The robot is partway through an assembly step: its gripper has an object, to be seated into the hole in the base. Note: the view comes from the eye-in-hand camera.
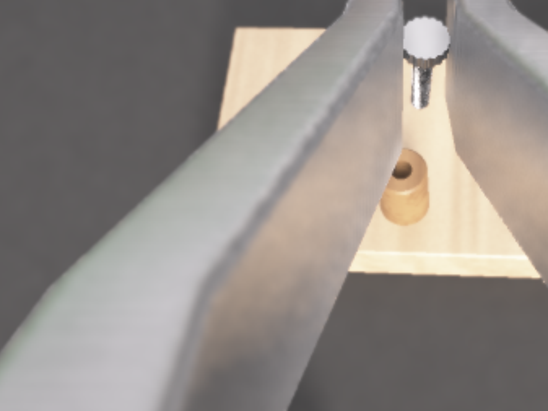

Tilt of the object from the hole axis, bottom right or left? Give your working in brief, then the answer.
Bottom at [420, 101]
10 mm back along its center line: [422, 67]
If it were straight, that would be at [417, 65]
The difference has a component of 4.7 px right
At about 6.8 px/mm, that's 4.7 / 6.8 = 0.7 mm
Its back end leans asin(0.7 / 10) = 4° that way, so its bottom points left
Answer: left
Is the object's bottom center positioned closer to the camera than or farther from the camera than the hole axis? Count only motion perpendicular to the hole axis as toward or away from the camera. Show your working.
Bottom at [420, 101], hole at [401, 170]
Gap along the axis ≈ 9.2 mm
Pushed straight in, it lands at [421, 131]
Its miss has a component of 37.0 px farther from the camera
Scale that way ≈ 5.43 px/mm
Offset = 37.0 / 5.43 = 6.8 mm
Answer: farther
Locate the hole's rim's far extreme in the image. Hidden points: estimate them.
[400, 160]
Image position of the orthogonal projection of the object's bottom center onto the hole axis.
[398, 141]
